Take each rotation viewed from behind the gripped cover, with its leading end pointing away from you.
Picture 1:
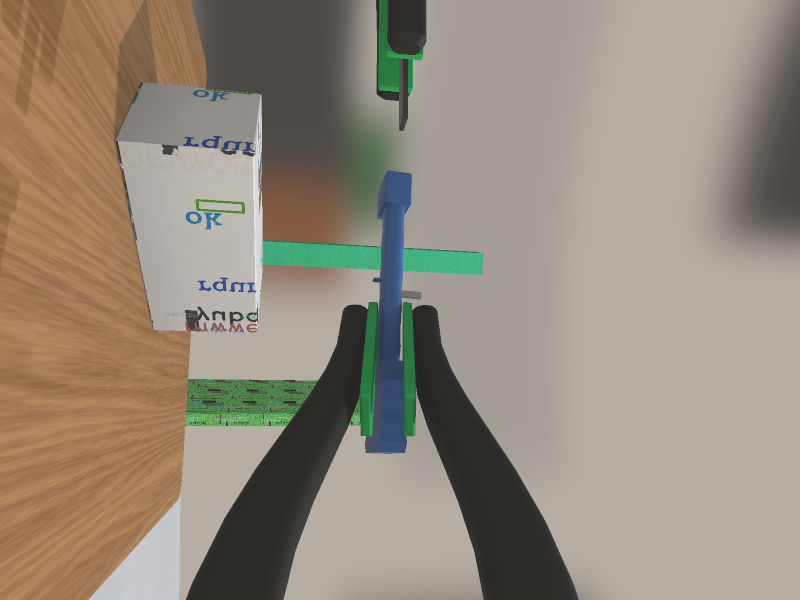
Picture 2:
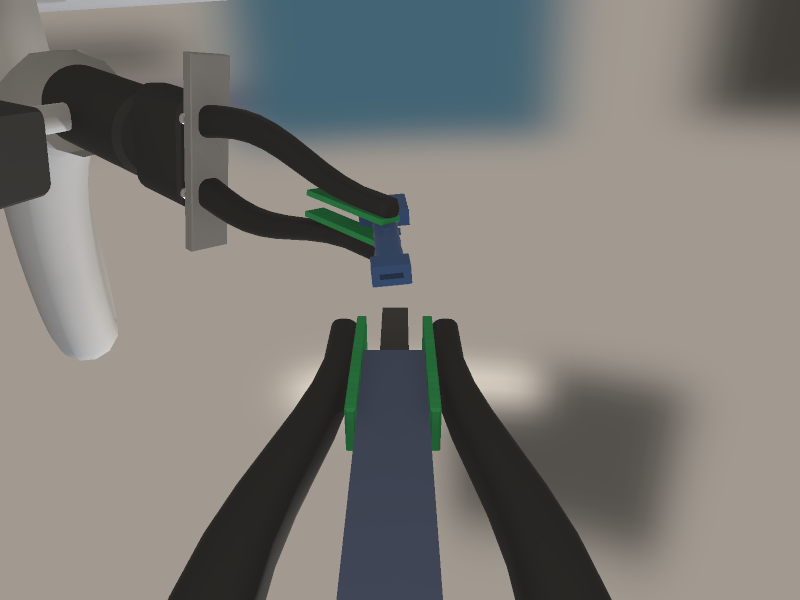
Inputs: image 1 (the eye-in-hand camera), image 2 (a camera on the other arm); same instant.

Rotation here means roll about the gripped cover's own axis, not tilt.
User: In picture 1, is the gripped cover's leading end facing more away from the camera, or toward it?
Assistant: away

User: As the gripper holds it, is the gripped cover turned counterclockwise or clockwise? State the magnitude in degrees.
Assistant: 13 deg clockwise
